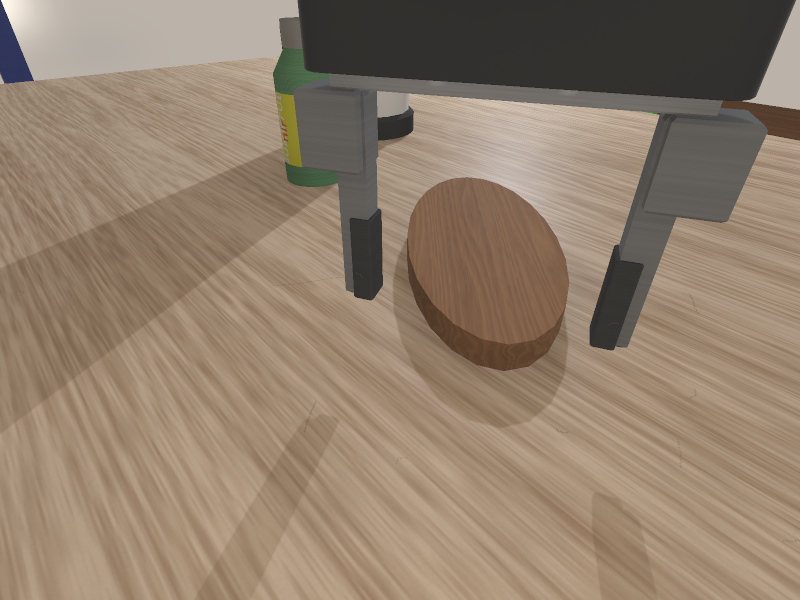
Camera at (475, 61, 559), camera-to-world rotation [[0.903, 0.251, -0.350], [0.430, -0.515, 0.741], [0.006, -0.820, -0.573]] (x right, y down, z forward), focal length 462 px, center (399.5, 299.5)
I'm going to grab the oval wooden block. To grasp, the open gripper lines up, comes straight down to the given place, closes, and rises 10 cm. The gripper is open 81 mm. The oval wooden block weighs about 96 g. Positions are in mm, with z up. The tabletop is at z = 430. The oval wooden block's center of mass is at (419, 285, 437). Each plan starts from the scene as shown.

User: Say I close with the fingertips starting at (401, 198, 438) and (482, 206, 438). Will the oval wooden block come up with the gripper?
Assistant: No.

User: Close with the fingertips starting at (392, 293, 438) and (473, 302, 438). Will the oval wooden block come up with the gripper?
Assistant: No.

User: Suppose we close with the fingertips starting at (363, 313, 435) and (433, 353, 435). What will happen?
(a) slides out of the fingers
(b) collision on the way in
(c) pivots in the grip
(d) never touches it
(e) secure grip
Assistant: e

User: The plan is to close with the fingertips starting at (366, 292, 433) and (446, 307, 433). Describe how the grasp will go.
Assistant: A finger hits the oval wooden block on the way in.

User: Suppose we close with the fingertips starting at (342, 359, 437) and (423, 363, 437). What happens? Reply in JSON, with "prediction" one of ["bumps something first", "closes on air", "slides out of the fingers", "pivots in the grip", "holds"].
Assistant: {"prediction": "slides out of the fingers"}
